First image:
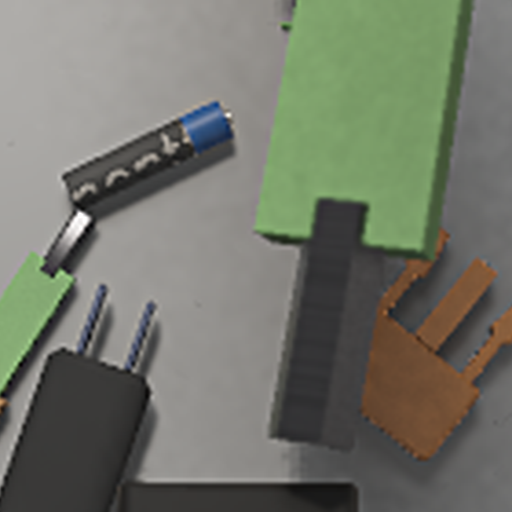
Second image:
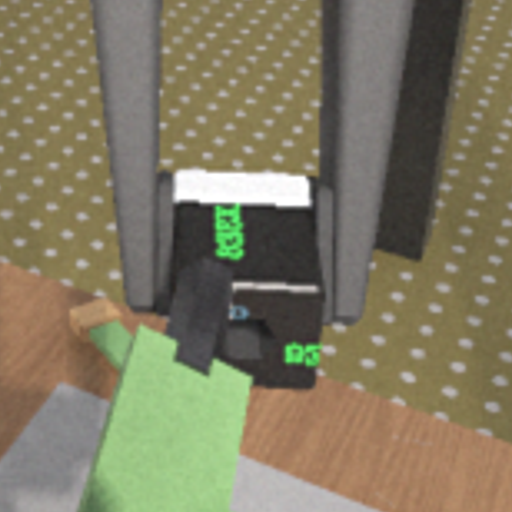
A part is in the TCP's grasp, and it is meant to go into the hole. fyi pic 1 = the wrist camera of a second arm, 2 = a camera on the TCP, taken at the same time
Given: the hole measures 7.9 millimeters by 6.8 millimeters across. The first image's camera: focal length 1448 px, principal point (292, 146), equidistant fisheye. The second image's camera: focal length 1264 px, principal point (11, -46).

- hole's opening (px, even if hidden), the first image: (238, 489)
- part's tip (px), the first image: (309, 444)
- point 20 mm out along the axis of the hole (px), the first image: (239, 251)
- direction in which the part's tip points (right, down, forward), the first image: [-0.17, 0.96, -0.23]
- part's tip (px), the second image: (208, 280)
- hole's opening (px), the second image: (246, 338)
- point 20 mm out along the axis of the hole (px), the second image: (255, 468)
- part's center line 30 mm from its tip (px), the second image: (163, 464)
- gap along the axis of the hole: 3 mm
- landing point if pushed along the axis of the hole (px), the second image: (207, 265)
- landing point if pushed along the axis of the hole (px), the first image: (309, 480)
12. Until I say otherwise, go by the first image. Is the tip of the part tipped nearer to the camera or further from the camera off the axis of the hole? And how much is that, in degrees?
further, 3.9 degrees
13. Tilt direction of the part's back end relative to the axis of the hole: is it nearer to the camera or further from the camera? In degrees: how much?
nearer, 3.9 degrees
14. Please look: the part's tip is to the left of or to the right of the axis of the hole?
right
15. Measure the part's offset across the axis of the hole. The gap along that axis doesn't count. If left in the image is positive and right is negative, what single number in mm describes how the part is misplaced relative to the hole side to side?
-6 mm
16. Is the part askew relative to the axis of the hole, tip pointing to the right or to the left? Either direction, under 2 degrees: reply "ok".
left
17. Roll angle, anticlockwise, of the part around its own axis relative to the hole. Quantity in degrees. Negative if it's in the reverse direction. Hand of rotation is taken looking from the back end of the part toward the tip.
-19.8
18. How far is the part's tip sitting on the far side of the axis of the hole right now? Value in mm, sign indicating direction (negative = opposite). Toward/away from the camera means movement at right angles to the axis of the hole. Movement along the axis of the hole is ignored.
-11
